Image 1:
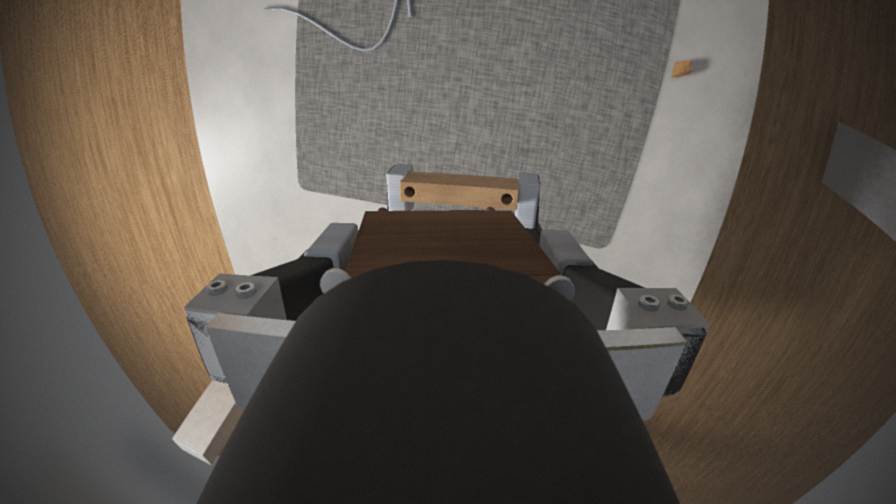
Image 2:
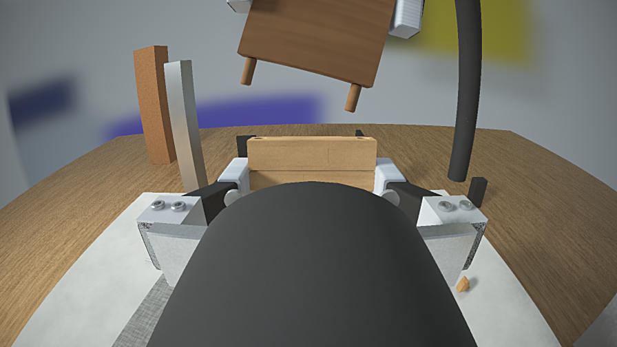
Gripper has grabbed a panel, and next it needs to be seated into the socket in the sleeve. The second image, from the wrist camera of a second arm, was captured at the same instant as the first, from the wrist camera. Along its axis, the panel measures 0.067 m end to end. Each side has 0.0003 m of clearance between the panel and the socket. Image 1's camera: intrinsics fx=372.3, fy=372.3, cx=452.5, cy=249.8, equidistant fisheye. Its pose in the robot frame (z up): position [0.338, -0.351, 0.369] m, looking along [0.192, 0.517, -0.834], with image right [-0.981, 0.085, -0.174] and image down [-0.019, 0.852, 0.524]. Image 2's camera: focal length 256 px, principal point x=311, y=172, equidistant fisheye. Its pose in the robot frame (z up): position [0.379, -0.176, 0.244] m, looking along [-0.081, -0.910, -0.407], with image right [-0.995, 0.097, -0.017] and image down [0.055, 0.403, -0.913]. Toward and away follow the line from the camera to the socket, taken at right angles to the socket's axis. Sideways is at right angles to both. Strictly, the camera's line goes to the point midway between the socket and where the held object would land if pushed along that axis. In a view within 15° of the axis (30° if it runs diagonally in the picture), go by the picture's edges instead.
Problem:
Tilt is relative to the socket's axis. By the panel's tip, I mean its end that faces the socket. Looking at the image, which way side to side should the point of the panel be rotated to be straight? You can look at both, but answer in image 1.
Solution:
Right
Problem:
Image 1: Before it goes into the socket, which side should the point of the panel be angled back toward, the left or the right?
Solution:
It should be angled back toward the right.
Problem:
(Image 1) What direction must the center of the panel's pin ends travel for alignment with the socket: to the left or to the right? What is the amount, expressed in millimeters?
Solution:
4.3 mm right
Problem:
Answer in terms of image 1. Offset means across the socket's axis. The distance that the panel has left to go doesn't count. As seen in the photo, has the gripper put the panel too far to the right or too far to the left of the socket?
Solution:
It has put it too far to the left.
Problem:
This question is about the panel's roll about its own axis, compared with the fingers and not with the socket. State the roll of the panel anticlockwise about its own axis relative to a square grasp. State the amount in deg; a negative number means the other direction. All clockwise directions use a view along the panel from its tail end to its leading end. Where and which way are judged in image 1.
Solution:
0.0
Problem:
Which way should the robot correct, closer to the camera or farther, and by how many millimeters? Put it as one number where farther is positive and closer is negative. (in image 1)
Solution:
-5.5 mm
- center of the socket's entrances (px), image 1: x=457, y=195
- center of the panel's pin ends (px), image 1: x=436, y=211
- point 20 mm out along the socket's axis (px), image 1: x=450, y=207
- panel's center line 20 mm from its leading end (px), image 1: x=440, y=228
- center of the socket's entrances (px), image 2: x=311, y=137
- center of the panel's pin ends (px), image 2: x=296, y=97
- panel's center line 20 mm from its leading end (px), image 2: x=309, y=52
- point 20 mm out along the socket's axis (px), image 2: x=311, y=92
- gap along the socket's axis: 17.7 mm
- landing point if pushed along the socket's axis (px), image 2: x=297, y=138
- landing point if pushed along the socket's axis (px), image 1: x=444, y=200
